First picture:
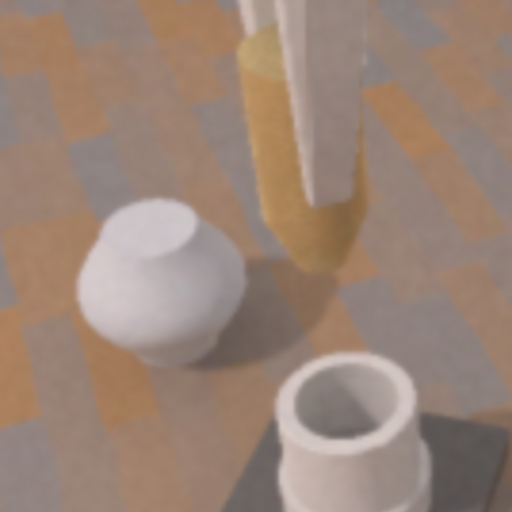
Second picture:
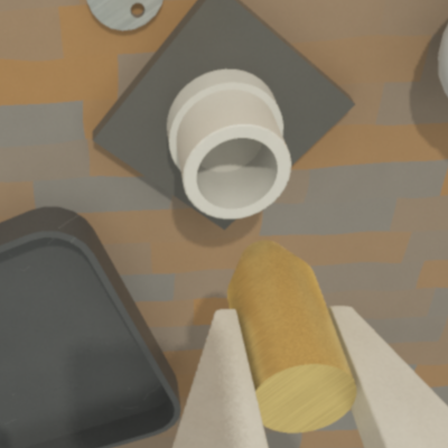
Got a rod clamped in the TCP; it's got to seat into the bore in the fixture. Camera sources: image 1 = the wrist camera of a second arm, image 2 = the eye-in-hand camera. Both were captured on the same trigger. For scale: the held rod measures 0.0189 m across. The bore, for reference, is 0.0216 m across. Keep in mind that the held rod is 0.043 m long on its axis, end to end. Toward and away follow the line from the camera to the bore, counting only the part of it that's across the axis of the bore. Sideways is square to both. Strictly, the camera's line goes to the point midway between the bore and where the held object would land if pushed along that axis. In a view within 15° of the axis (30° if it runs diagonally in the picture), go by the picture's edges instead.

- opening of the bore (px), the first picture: x=346, y=400
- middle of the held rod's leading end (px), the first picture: x=321, y=256
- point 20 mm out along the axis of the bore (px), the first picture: x=337, y=328
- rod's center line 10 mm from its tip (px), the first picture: x=316, y=213
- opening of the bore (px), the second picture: x=236, y=174
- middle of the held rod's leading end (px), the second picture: x=261, y=257
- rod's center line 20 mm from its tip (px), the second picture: x=279, y=316
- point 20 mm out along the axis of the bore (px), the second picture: x=249, y=216
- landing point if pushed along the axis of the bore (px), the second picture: x=236, y=170
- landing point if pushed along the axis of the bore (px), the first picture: x=341, y=402
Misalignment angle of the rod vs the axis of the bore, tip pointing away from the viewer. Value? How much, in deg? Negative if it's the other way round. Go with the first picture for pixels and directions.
0
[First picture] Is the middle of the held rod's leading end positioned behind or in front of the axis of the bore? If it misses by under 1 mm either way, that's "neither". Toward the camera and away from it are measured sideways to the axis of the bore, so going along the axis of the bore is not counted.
neither
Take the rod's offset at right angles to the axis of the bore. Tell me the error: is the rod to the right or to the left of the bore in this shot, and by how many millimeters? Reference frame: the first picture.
To the left, 1.1 millimeters
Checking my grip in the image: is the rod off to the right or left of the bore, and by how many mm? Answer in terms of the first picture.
Left, 1.1 mm
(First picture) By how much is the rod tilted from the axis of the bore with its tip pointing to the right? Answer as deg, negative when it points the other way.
-1
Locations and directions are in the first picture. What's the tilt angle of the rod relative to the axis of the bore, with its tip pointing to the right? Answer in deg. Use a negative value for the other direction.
-1
